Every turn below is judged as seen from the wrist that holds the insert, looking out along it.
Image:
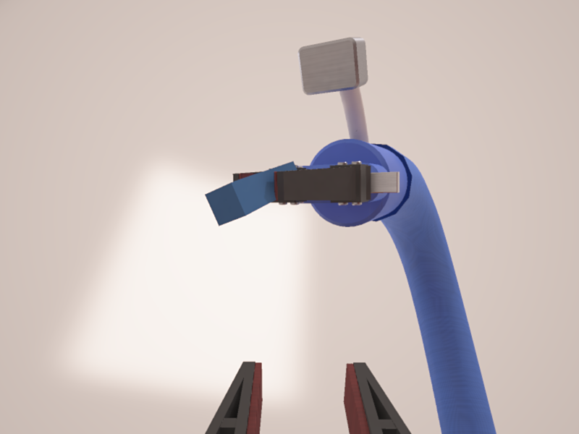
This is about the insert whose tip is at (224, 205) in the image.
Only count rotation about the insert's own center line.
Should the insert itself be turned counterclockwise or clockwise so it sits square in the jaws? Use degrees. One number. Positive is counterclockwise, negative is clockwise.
18

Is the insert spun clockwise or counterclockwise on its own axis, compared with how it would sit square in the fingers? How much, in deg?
clockwise, 18°
